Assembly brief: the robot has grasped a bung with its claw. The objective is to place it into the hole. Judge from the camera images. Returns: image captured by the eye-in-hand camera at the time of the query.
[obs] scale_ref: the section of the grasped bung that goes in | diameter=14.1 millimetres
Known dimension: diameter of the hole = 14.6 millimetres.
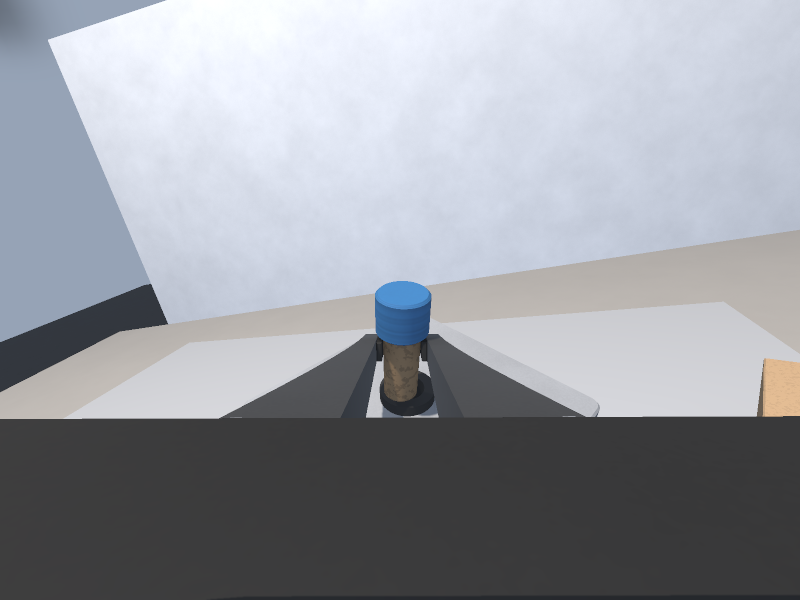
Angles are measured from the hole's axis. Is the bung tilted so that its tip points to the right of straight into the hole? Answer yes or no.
no

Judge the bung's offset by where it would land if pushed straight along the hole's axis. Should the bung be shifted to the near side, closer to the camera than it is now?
No

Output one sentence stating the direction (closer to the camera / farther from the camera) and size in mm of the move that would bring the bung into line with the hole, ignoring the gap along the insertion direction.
Move it 6 mm farther from the camera.

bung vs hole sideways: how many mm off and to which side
3 mm, left

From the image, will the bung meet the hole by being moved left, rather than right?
No

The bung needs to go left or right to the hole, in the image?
Right
